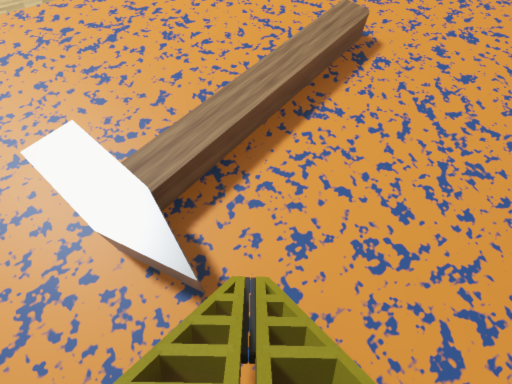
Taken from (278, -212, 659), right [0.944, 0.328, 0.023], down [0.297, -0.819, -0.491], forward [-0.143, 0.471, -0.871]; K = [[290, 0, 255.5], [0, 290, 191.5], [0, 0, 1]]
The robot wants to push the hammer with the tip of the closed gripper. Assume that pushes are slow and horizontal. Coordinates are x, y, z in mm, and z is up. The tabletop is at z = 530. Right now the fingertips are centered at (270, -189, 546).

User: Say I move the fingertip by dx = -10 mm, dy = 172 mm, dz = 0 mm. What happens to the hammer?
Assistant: It slides, and turns counterclockwise by about 10° (seen from above).

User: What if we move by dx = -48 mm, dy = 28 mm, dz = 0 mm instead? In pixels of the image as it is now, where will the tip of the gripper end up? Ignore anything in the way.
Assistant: (170, 185)

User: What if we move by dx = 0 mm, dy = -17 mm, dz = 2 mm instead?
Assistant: (233, 327)

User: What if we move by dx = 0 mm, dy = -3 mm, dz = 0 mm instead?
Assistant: (247, 289)

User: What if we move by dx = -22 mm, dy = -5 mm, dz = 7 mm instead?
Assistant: (189, 270)

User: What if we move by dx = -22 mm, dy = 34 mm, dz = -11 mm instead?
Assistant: (231, 202)
